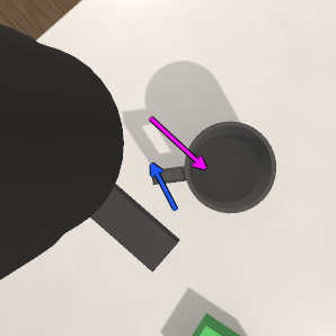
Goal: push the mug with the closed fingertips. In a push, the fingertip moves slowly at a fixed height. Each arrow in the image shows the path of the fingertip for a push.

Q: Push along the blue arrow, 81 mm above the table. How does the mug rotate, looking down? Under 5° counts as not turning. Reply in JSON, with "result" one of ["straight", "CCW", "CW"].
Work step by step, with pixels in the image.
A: The push goes from (175, 208) to (152, 165).
In the image, it goes mostly up.
The center of mass is at (220, 169).
The push's line passes left of the center of mass.
Pushing up, left of the center of mass, turns it clockwise.
Answer: {"result": "CW"}
